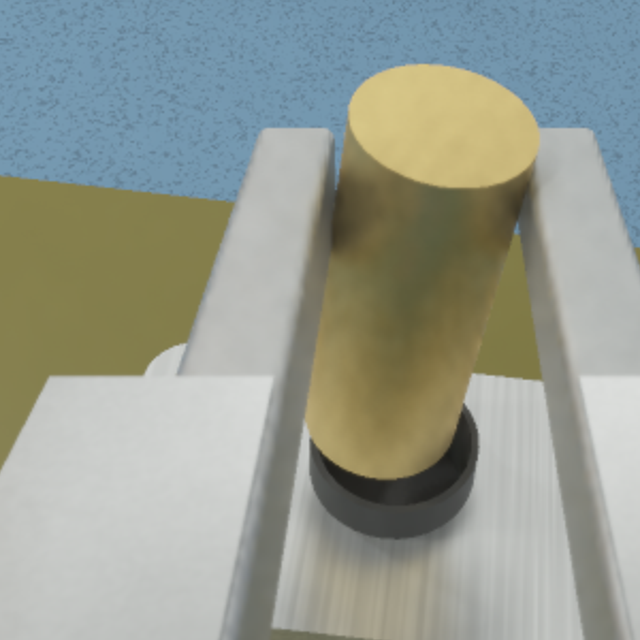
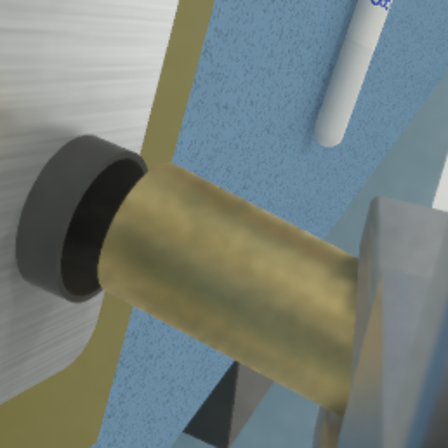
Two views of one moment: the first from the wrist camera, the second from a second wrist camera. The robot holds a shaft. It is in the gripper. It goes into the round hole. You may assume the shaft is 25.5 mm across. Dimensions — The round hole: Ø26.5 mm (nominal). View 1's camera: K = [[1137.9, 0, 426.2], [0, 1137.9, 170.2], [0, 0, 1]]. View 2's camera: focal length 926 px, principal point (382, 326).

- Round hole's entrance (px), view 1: (395, 437)
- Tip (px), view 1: (380, 413)
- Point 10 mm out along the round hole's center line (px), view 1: (398, 401)
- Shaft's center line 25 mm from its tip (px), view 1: (402, 313)
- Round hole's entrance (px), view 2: (105, 228)
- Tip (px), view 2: (141, 227)
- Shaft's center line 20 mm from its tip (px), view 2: (239, 279)
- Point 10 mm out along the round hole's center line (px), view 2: (154, 249)
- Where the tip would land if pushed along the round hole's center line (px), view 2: (108, 213)
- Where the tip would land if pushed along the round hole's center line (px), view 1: (378, 436)
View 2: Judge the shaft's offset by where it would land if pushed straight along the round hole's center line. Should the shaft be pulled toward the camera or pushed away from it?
pushed
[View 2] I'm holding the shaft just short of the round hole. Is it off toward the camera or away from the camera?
It's off toward the camera.
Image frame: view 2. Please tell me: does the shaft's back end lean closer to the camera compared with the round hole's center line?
No
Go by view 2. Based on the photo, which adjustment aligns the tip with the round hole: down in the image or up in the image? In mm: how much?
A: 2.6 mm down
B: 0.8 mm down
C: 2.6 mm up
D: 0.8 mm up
A
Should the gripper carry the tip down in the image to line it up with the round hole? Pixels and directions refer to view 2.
Yes
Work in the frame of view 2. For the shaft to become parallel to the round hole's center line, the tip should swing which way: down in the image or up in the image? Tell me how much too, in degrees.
4.2 degrees down
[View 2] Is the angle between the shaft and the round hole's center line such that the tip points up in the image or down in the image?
Up
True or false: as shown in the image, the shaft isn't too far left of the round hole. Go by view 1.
False
